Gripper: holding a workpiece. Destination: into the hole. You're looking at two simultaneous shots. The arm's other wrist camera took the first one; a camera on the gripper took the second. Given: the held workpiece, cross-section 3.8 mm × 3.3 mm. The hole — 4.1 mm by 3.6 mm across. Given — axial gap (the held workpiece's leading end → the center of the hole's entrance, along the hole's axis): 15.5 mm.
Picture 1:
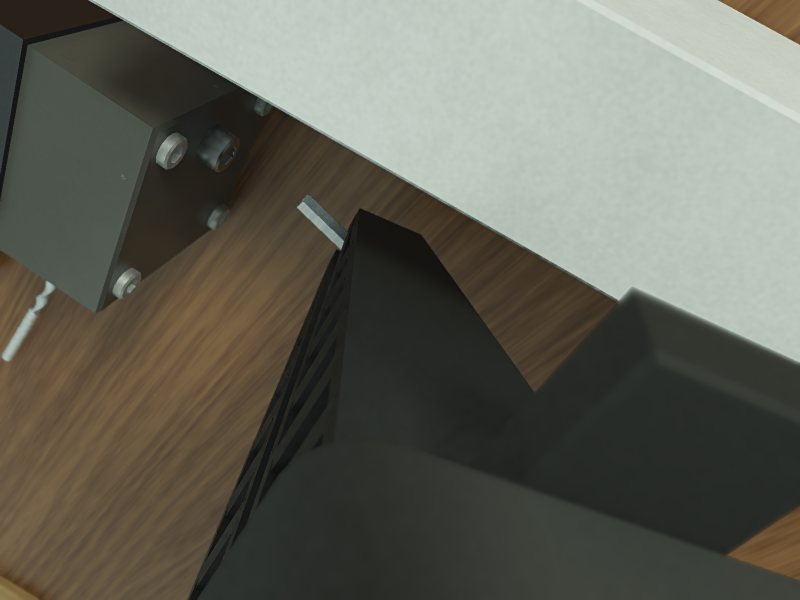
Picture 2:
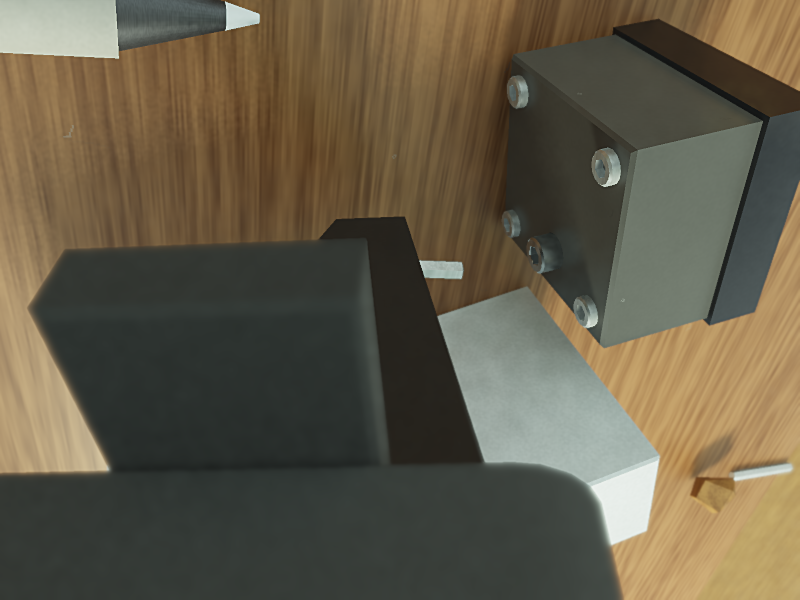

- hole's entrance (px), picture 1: x=229, y=156
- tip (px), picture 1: x=302, y=199
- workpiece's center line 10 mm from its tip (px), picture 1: x=340, y=237
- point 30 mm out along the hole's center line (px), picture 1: x=364, y=246
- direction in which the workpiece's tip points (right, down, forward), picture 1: [-0.70, -0.68, -0.22]
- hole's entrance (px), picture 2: x=534, y=255
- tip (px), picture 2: x=460, y=270
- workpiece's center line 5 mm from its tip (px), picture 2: x=437, y=269
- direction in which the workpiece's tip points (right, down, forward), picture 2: [0.95, 0.02, 0.32]
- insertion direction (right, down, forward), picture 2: [0.95, -0.25, 0.21]
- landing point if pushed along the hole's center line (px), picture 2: x=530, y=252
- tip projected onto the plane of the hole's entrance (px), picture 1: x=232, y=153
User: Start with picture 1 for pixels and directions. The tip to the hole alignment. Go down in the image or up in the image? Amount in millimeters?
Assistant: down, 0.8 mm
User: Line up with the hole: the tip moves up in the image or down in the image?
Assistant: down
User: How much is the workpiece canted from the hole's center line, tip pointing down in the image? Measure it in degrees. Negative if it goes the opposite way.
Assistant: -10
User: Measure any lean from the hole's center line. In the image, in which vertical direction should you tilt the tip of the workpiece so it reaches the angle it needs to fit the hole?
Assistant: Down
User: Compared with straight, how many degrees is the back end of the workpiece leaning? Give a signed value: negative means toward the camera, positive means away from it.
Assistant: +13°
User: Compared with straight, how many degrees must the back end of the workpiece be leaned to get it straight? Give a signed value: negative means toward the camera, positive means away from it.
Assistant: -13°
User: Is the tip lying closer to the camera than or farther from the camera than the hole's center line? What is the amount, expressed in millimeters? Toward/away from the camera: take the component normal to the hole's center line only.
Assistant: farther, 1.2 mm
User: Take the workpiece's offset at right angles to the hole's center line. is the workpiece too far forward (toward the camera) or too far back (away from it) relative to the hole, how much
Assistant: too far back, 1.2 mm
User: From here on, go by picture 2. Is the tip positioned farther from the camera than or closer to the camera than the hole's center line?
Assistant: farther
